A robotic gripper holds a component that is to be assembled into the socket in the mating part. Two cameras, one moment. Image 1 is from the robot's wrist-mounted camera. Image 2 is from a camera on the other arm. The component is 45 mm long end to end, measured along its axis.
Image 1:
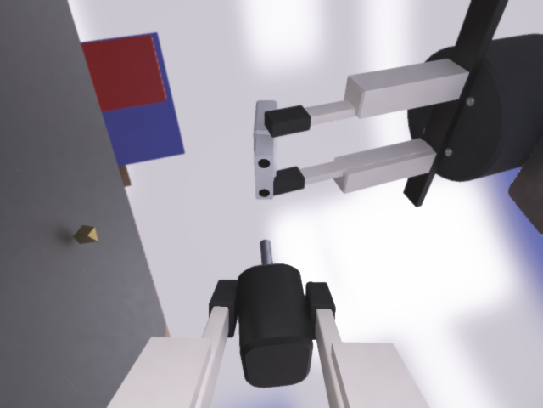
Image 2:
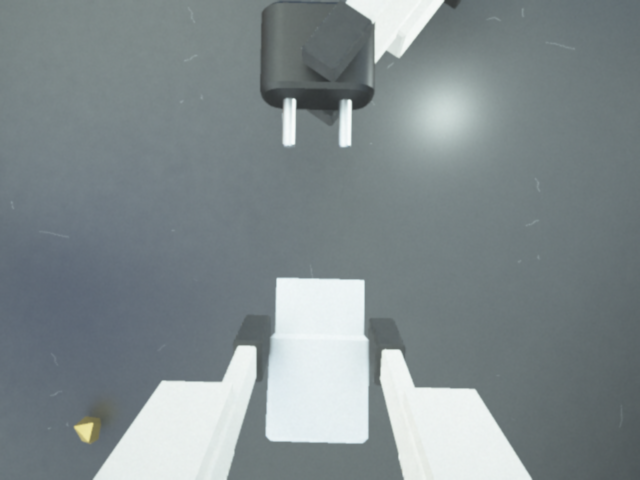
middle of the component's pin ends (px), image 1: (265, 256)
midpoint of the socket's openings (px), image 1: (264, 178)
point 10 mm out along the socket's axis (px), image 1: (263, 192)
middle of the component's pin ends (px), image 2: (316, 147)
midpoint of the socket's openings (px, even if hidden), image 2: (320, 280)
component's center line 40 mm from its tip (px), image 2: (318, 32)
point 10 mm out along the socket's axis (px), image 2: (321, 250)
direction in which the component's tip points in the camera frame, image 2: [-0.01, 1.00, -0.04]
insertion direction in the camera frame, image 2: [-0.02, 0.99, -0.16]
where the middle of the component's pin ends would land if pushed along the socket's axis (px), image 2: (313, 279)
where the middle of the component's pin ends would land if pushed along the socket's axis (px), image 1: (268, 182)

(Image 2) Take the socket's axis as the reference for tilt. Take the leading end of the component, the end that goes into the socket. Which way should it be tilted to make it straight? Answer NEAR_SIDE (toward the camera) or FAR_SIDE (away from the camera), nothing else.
NEAR_SIDE

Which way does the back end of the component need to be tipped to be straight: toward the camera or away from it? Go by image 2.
The back end needs to be tipped away from the camera.

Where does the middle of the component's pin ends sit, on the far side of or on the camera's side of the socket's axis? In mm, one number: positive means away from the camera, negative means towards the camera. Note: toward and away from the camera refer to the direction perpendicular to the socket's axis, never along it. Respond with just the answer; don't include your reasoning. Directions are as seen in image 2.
-2.2

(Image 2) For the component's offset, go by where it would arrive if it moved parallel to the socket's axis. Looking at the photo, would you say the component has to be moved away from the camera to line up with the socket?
Yes

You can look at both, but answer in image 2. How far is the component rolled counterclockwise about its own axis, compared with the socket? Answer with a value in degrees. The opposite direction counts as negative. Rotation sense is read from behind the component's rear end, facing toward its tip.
2

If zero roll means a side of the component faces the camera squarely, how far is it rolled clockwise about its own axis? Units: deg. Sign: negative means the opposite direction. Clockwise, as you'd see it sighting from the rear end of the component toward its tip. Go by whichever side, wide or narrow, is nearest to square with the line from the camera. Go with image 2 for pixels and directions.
-1

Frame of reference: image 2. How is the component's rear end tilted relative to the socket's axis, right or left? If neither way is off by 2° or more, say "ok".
ok

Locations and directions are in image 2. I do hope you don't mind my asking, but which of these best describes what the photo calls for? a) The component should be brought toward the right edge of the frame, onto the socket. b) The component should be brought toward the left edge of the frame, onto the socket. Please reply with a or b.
a
